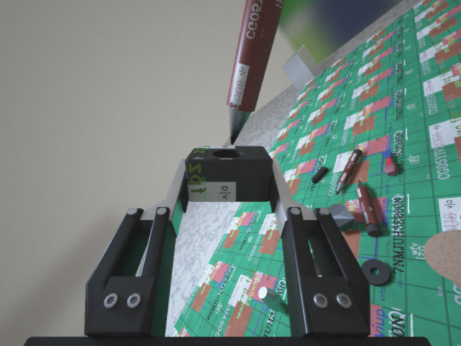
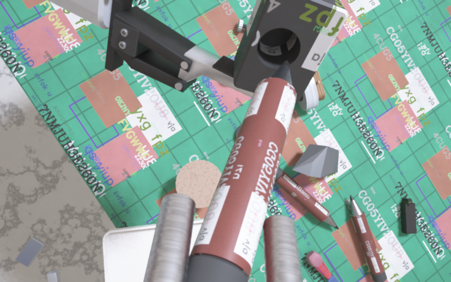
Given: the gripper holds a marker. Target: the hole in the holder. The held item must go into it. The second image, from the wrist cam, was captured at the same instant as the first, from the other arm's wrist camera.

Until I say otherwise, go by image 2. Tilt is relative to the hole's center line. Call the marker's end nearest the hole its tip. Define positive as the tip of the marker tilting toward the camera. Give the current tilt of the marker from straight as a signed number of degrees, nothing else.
3

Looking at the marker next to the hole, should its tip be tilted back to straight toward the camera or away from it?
Its tip should be tilted back away from the camera.

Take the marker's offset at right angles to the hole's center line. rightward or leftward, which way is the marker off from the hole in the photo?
rightward

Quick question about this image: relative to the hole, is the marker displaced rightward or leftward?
It's displaced rightward.

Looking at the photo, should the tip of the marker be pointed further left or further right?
It should be pointed further left.

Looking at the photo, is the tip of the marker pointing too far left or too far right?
It's pointing too far right.

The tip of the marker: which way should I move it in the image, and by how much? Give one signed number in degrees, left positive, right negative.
17°

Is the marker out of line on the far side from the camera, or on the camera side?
On the far side from the camera, 4.9 mm.

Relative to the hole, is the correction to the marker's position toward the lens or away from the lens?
Toward the lens
